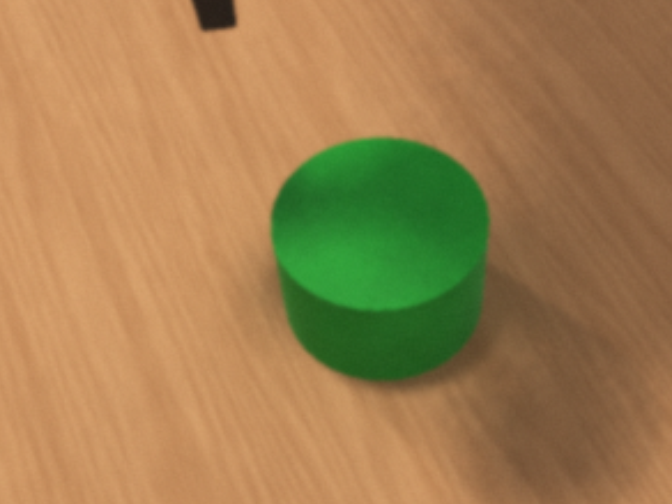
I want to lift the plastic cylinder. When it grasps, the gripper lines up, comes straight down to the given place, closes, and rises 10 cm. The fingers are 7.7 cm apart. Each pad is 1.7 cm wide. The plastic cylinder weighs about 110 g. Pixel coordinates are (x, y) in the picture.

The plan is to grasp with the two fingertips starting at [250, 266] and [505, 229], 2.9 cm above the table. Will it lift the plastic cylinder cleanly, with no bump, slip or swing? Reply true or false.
true
